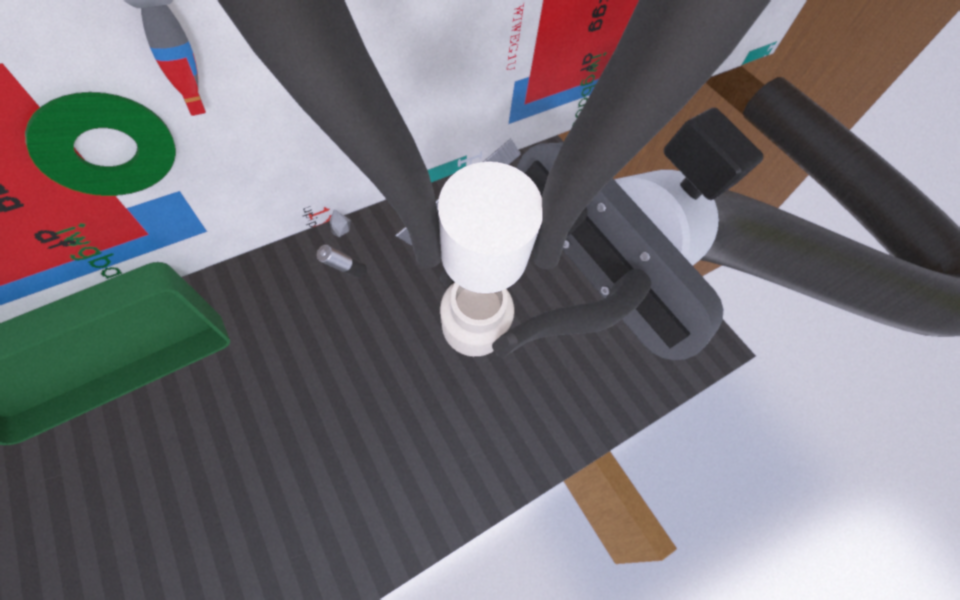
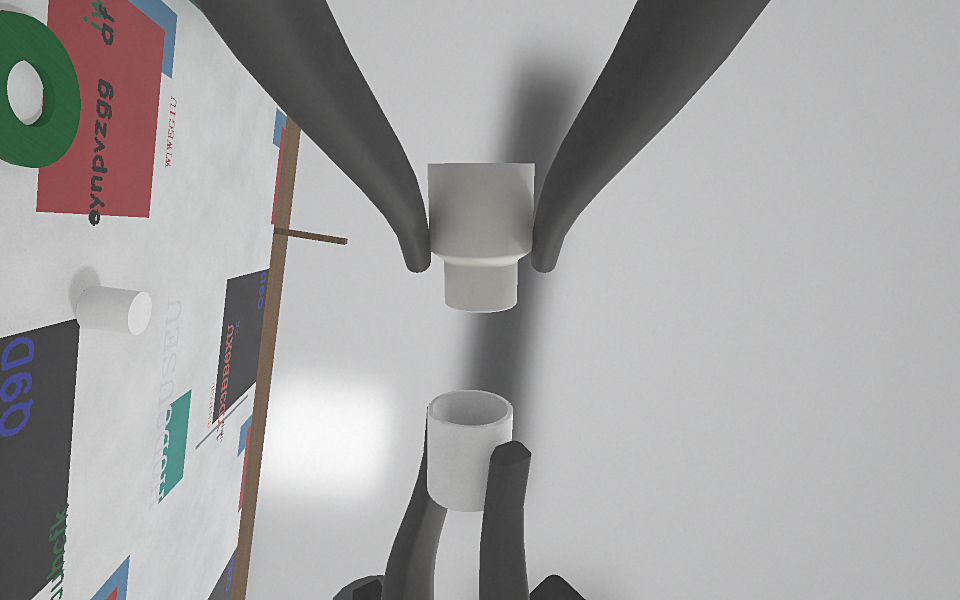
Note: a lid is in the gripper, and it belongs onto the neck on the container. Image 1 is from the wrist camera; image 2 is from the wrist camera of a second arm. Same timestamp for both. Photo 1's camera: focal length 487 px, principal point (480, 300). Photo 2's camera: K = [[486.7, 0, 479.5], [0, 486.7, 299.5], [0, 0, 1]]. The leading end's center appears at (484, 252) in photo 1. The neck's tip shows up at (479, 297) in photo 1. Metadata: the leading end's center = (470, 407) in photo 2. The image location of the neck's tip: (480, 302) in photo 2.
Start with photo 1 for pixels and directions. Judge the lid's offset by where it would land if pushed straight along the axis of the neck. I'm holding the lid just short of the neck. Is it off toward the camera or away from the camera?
It's off away from the camera.
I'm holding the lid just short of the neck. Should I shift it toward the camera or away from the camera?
I should shift it toward the camera.
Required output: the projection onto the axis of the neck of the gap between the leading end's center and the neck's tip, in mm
30.0 mm
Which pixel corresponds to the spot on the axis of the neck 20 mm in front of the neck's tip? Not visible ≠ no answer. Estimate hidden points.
(482, 277)
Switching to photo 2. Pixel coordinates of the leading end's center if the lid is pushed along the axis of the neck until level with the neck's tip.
(469, 304)
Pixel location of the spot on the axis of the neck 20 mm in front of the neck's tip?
(480, 371)
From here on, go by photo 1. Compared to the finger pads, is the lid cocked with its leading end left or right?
left
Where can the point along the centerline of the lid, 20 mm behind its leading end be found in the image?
(489, 217)
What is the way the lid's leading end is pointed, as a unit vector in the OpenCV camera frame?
[-0.05, 0.33, 0.94]
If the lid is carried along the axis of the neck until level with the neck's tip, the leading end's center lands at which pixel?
(479, 286)
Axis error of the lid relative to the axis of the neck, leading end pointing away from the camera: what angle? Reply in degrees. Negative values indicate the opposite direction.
-2
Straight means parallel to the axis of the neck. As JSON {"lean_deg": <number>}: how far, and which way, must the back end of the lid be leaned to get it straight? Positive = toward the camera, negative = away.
{"lean_deg": 2}
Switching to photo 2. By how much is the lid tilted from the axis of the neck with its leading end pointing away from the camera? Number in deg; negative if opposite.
+1
